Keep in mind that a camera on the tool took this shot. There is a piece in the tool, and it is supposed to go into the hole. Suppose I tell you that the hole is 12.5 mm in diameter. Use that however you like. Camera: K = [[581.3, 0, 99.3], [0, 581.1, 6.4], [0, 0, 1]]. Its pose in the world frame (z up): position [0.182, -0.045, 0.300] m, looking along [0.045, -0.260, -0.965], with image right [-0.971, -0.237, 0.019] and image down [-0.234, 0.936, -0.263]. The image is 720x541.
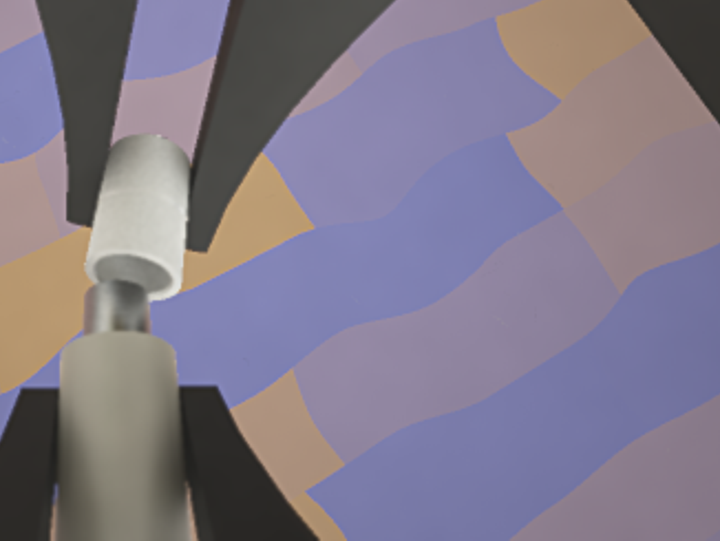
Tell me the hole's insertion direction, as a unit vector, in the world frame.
[0.00, -0.81, -0.58]
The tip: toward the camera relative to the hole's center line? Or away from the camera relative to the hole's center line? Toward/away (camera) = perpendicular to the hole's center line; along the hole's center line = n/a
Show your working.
Tip at (116, 295), hole at (132, 276)
Gap along the axis ≈ 1.1 mm
Pushed straight in, it lands at (117, 289)
Its miss has a component of 15.6 px away from the camera
Scale that way ≈ 2.95 px/mm
Offset = 15.6 / 2.95 = 5.3 mm
Final answer: away
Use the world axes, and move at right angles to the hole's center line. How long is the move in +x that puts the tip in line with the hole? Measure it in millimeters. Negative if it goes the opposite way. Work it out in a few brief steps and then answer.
Move right ≈ 2.2 mm, along [-0.99, -0.06, 0.09]
Move away from the camera ≈ -5.3 mm, along [-0.11, 0.58, -0.81]
x: 2.2 × -0.99 + -5.3 × -0.11 = -1.6 mm
Final answer: -1.6
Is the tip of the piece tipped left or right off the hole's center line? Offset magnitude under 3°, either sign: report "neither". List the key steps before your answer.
Tip at (116, 295)
30 mm back along its center line: (122, 532)
If it were straight, that would be at (78, 528)
The difference has a component of 44.5 px right
At about 7.96 px/mm, that's 44.5 / 7.96 = 5.6 mm
Its back end leans asin(5.6 / 30) = 11° that way, so its tip points left
Final answer: left
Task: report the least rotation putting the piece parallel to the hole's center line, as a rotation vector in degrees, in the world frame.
[-3, 6, -9]
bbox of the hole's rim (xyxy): [95, 255, 170, 295]
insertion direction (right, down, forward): [0.18, -0.61, 0.77]
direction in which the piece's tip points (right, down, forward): [-0.01, -0.60, 0.80]
